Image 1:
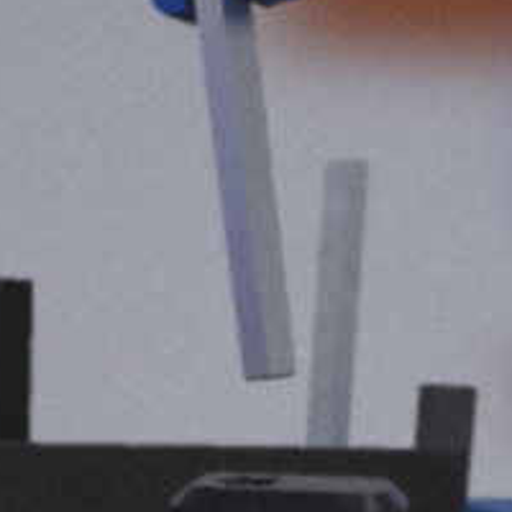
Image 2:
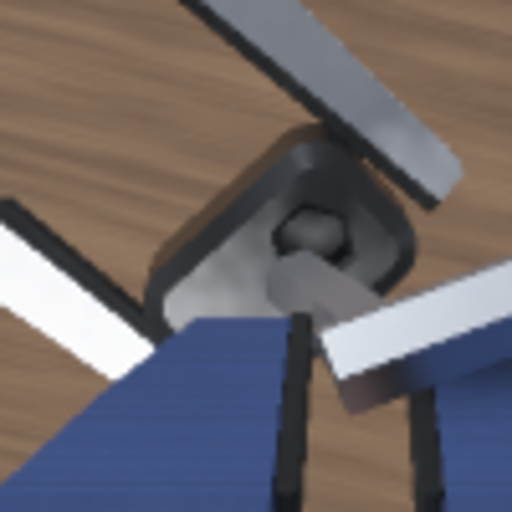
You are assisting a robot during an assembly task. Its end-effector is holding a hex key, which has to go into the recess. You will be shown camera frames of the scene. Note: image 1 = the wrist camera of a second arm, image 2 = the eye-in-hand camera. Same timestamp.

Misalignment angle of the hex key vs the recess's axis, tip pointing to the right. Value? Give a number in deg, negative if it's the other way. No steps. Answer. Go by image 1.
8
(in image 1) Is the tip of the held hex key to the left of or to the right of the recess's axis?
Right
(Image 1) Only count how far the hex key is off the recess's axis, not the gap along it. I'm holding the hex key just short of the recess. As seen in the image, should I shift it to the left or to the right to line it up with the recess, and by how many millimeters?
To the left, 2.0 mm
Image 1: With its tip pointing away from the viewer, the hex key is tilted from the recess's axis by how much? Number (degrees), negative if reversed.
1
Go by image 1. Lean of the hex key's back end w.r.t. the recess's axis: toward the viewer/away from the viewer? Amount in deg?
1° toward
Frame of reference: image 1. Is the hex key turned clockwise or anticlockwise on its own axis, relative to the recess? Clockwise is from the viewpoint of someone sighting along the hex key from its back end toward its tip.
Clockwise
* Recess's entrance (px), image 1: [251, 481]
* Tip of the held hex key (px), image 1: [271, 377]
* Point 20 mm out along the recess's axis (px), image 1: [254, 305]
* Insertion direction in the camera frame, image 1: [-0.02, 0.98, 0.18]
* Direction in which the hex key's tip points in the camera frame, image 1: [0.12, 0.97, 0.21]
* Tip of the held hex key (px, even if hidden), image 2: [299, 284]
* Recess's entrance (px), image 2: [313, 245]
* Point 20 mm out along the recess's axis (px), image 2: [320, 288]
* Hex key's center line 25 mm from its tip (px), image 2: [328, 309]
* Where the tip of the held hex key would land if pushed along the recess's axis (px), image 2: [296, 258]
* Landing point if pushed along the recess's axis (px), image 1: [269, 482]
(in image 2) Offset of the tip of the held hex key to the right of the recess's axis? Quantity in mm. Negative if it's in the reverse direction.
-1.6
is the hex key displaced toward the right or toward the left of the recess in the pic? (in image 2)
toward the left
